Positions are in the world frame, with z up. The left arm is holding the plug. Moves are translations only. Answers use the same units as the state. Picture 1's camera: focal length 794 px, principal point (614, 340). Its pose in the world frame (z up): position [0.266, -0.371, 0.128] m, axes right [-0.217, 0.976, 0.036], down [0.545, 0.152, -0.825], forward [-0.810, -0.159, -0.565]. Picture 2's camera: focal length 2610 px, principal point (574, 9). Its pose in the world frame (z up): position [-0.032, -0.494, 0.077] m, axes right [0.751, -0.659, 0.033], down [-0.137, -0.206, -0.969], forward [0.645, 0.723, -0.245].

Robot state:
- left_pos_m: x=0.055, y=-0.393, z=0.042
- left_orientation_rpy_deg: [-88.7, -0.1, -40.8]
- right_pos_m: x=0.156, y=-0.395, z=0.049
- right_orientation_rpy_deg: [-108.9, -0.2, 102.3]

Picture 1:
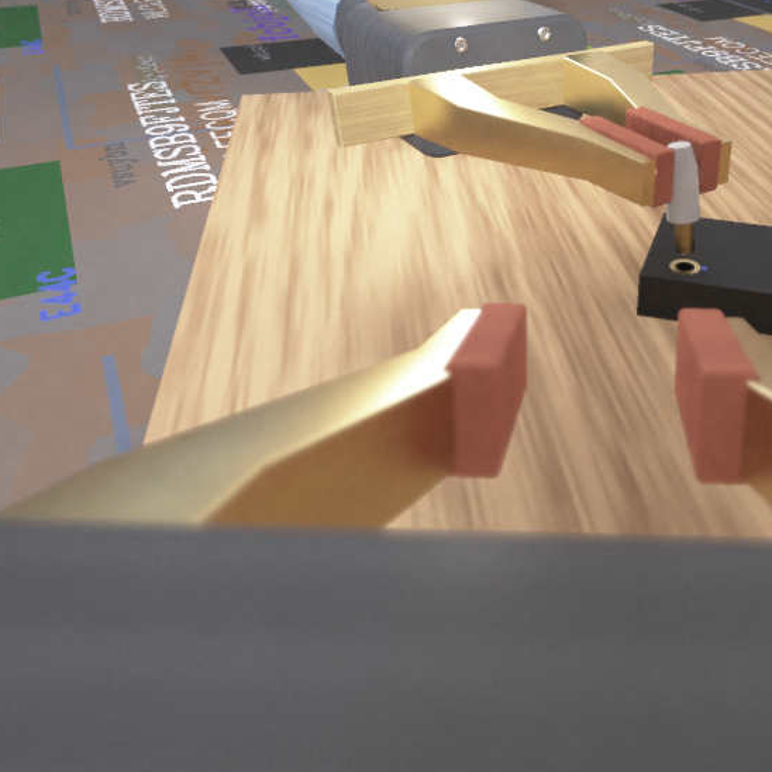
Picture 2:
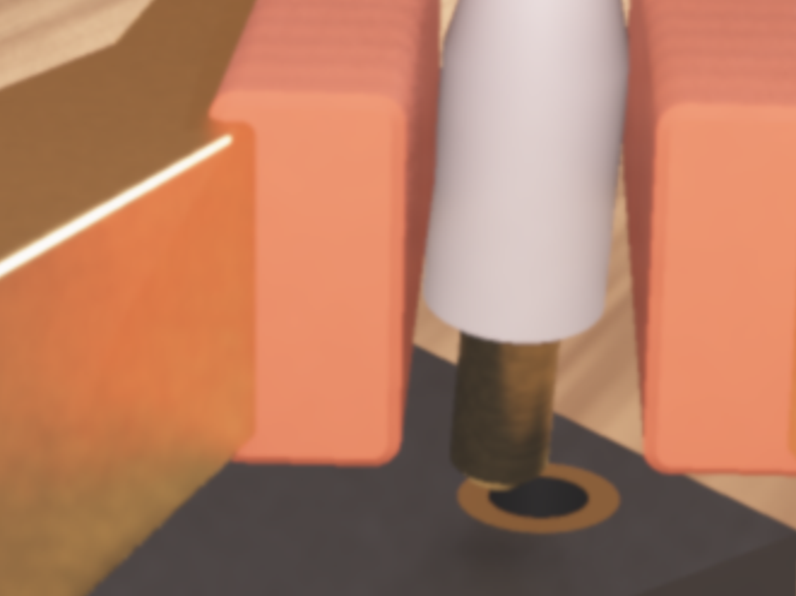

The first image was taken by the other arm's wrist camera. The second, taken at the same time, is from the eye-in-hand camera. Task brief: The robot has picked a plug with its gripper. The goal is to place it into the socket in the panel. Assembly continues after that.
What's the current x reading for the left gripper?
0.055 m
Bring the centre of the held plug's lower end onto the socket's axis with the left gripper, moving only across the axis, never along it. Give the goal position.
x=0.059, y=-0.392, z=0.042
